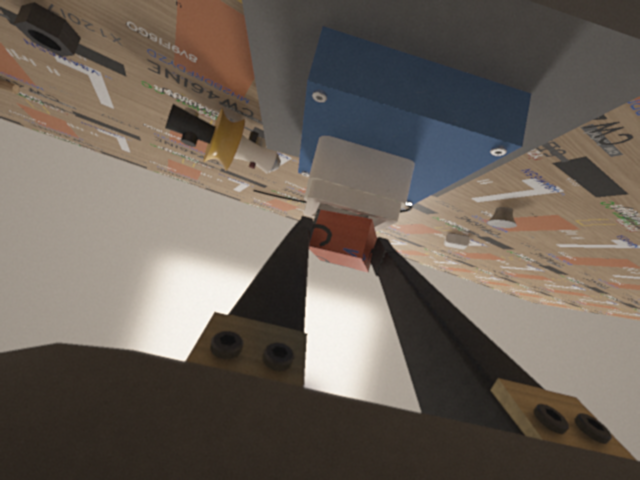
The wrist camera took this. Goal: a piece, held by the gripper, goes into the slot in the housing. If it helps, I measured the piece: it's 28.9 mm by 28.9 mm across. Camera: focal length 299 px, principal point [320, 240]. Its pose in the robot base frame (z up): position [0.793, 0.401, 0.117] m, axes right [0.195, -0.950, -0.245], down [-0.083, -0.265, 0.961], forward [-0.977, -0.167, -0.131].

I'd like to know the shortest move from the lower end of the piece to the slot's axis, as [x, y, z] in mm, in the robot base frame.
[-3.7, 2.0, 0.0]
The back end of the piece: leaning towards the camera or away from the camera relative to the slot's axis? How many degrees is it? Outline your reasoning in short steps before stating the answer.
If it were straight, the piece would be seen about 78° from end-on
It's seen about 71° from end-on
Its back end leans 78 - 71 = 7° towards the camera, so its leading end points away from the camera
So: 7° towards
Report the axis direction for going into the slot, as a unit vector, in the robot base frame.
[0.00, 0.00, -1.00]
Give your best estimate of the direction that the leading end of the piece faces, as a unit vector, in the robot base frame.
[-0.11, -0.08, -0.99]
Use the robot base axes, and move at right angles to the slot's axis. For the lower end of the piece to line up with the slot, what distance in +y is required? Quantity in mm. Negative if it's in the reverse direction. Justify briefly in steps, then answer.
Move right ≈ -2.8 mm, along [0.24, -0.97, 0.00]
Move away from the camera ≈ 3.2 mm, along [-0.97, -0.24, 0.00]
y: -2.8 × -0.97 + 3.2 × -0.24 = 1.9 mm
So: 1.9
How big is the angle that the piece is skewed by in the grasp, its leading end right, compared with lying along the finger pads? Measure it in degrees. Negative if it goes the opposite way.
4
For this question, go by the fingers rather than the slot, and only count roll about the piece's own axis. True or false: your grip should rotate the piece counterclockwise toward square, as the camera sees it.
False
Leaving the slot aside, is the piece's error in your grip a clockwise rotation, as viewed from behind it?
No
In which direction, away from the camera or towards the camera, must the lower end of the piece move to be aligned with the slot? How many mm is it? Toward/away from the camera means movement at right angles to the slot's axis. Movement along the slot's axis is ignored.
Hard to tell from this view: probably between 1.0 mm away and 12.0 mm away. A closer look or another angle would help.
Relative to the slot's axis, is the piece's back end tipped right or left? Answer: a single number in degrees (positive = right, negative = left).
-3
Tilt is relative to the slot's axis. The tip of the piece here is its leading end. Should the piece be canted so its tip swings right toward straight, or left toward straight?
Left
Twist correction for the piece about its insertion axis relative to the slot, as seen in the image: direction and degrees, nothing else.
clockwise 24°
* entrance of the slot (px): [345, 217]
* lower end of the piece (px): [349, 224]
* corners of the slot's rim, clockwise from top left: [320, 203], [381, 220], [365, 229], [314, 215]
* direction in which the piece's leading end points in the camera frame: [0.30, -0.92, 0.25]
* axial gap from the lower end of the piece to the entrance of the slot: 3.7 mm
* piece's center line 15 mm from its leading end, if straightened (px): [342, 251]
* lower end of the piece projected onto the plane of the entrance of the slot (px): [350, 217]
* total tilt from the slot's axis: 7°
